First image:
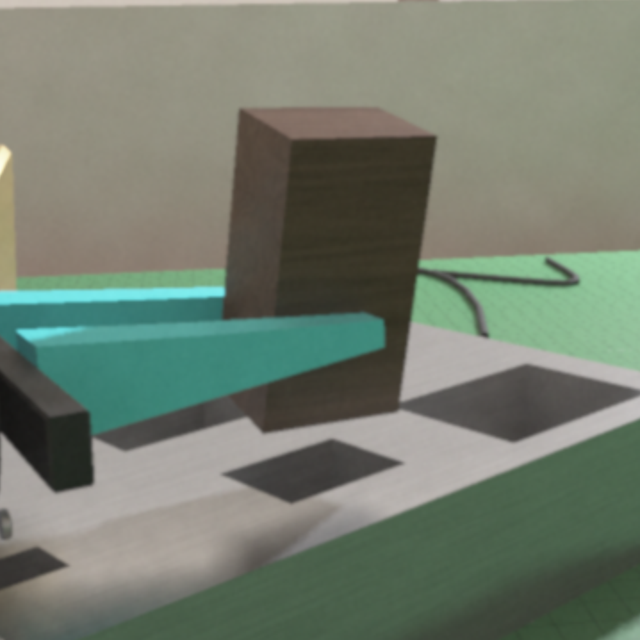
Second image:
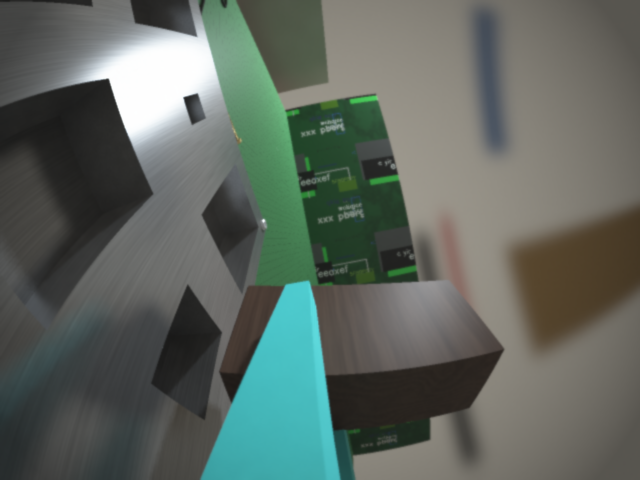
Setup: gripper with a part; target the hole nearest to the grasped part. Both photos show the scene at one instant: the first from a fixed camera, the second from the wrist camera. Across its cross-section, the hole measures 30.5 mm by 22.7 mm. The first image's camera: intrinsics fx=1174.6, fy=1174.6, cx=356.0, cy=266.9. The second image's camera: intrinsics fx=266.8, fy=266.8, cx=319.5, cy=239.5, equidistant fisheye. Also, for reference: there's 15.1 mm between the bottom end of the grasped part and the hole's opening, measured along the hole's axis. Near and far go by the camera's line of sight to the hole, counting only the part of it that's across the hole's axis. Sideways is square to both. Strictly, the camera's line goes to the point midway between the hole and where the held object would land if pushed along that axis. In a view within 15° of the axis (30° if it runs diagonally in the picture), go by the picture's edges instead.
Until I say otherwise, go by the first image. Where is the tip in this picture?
(306, 398)
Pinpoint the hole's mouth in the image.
(313, 468)
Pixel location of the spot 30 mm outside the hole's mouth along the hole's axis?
(309, 324)
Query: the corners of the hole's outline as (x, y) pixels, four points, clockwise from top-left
(218, 474), (332, 438), (406, 463), (291, 504)
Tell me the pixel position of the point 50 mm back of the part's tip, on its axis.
(333, 156)
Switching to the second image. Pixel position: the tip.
(243, 354)
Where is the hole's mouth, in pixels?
(193, 353)
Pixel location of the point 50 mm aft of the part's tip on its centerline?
(441, 345)
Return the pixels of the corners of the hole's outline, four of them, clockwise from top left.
(187, 283), (222, 332), (204, 420), (150, 383)
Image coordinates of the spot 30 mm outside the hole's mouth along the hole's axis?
(302, 344)
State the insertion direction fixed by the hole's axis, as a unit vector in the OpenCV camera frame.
[-0.98, 0.19, 0.07]
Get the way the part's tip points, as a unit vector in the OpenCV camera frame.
[-1.00, 0.01, -0.04]
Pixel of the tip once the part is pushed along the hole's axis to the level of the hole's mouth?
(192, 357)
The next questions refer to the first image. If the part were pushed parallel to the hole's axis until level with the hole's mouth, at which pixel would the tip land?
(308, 470)
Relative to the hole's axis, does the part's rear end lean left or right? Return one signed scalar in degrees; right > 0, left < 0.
7
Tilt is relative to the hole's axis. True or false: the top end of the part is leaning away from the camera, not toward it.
False
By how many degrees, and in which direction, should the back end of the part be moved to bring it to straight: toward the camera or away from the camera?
10°, away from the camera
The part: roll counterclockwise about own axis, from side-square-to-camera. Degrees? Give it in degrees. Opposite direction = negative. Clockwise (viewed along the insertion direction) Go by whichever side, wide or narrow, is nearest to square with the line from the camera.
30
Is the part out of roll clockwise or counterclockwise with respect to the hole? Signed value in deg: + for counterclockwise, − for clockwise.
-13
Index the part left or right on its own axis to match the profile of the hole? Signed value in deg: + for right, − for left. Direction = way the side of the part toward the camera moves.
13
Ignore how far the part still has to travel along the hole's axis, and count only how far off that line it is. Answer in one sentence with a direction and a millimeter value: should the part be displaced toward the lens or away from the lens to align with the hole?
It should be displaced 0.9 mm away from the lens.
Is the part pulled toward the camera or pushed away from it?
pulled
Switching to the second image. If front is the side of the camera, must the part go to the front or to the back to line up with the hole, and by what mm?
To the back, 0.6 mm.
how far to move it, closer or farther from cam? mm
farther, 0.6 mm
